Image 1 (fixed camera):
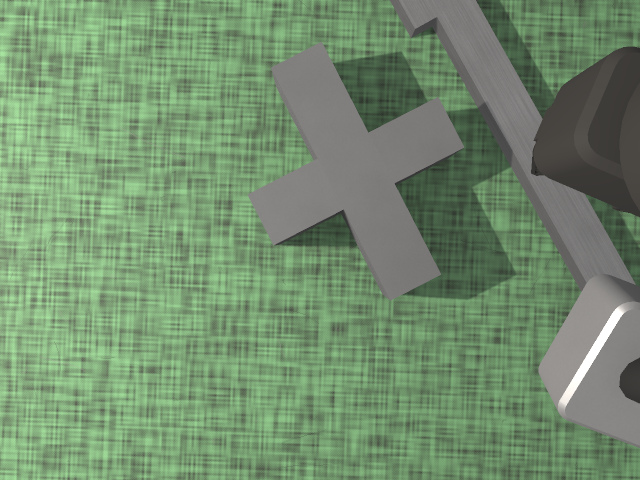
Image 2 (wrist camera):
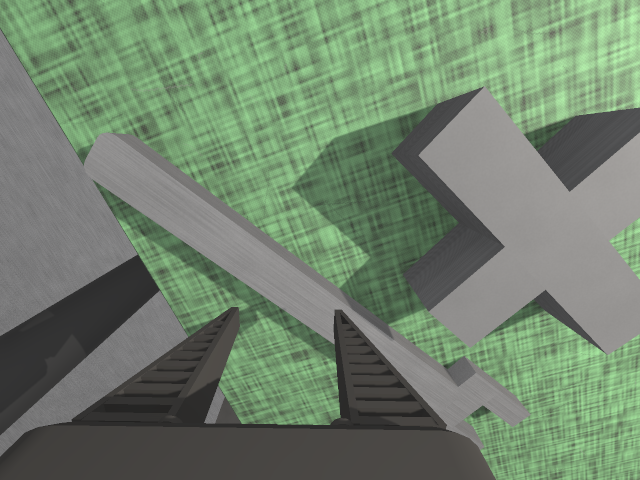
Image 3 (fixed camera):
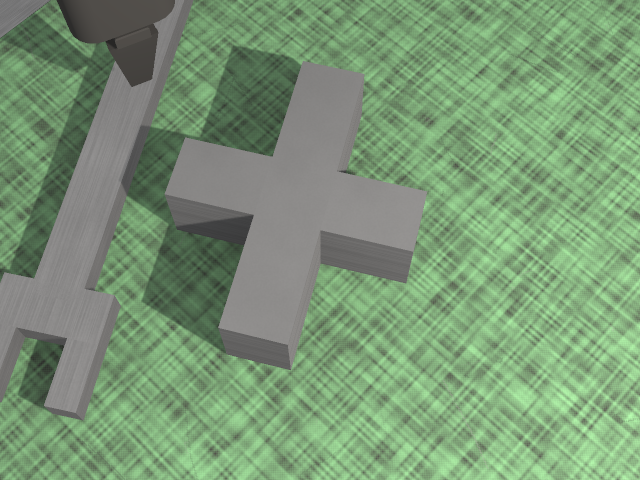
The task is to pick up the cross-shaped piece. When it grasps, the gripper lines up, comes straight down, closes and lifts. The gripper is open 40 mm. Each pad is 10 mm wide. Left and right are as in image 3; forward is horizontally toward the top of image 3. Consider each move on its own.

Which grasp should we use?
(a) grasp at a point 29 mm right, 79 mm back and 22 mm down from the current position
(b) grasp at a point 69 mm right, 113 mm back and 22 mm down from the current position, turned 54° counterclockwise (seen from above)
(b)
